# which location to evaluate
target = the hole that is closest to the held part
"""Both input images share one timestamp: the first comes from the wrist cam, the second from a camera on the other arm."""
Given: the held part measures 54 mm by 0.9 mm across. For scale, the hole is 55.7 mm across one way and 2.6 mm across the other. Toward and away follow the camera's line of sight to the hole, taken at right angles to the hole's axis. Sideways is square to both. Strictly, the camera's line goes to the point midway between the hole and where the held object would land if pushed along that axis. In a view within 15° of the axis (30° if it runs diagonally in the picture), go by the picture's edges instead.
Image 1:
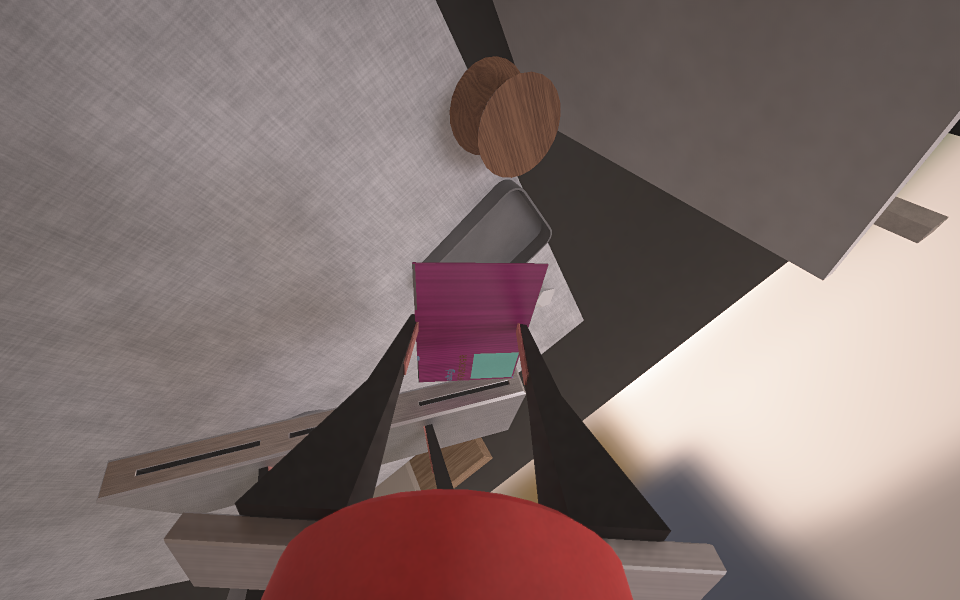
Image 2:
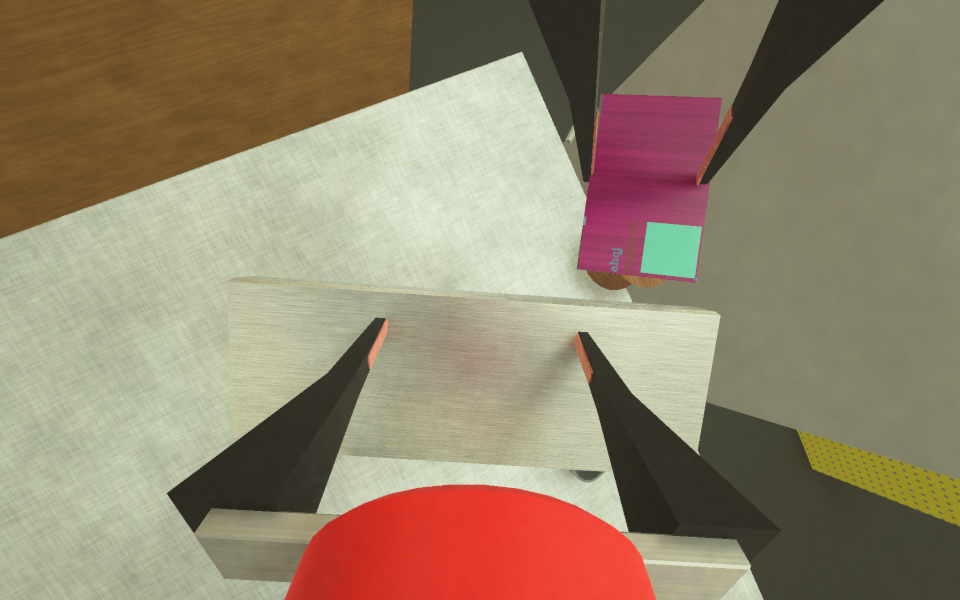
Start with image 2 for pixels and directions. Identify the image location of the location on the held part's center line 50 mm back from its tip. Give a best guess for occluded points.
(649, 171)

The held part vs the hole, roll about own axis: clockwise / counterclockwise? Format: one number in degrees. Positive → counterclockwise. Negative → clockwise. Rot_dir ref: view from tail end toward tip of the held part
-10

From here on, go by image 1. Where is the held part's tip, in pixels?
(466, 379)

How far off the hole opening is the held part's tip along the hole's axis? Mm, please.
13 mm

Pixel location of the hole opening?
(465, 392)

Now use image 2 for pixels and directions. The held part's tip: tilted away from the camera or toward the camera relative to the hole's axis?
Toward

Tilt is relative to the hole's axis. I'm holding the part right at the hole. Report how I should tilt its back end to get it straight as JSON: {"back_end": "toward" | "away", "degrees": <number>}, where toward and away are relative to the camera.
{"back_end": "toward", "degrees": 8}

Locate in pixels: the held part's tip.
(634, 275)

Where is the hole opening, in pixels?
(631, 304)

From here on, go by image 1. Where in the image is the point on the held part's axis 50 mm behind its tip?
(474, 323)

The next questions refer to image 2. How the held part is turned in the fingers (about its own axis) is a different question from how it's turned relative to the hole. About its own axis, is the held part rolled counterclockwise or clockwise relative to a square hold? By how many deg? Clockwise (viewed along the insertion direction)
Counterclockwise, 8°

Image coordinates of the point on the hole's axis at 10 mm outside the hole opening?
(634, 282)

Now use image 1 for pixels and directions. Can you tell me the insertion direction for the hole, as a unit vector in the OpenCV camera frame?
[-0.08, 0.57, 0.82]

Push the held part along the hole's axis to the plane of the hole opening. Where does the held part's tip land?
(465, 388)

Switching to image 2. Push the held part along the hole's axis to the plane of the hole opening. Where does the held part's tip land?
(631, 303)

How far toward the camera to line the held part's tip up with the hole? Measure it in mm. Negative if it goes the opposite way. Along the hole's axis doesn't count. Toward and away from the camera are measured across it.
3

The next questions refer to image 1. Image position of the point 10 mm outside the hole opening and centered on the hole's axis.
(465, 386)
